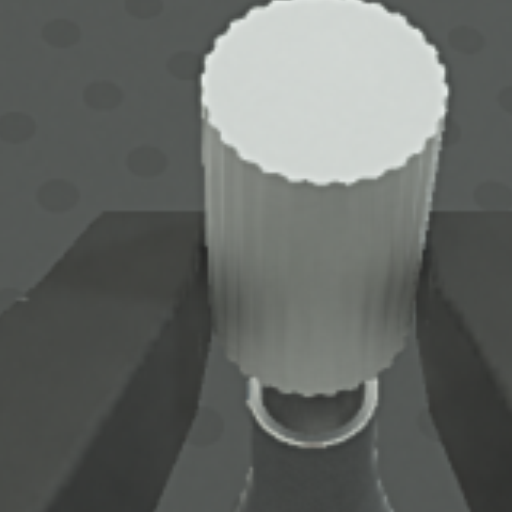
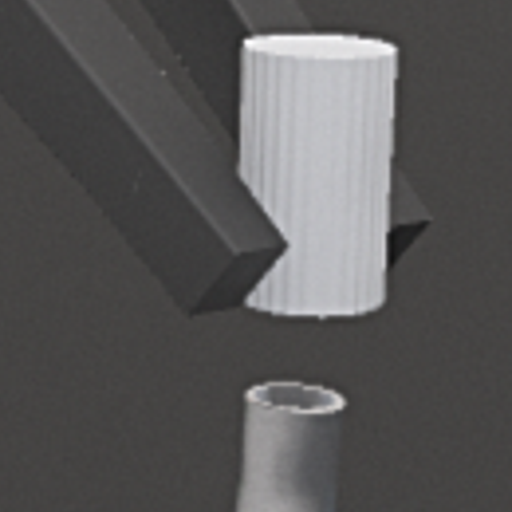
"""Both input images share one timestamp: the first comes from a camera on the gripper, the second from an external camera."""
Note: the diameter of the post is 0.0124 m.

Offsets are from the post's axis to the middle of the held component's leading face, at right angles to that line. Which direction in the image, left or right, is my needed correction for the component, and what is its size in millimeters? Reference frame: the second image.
Left, 1 mm
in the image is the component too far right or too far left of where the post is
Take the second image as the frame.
too far right
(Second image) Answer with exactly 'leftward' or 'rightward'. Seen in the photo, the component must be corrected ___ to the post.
leftward
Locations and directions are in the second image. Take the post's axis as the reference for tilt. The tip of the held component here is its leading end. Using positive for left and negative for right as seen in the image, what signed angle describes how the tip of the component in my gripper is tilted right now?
-2°
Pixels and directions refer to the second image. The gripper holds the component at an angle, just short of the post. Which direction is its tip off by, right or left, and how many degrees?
Right, 2 degrees
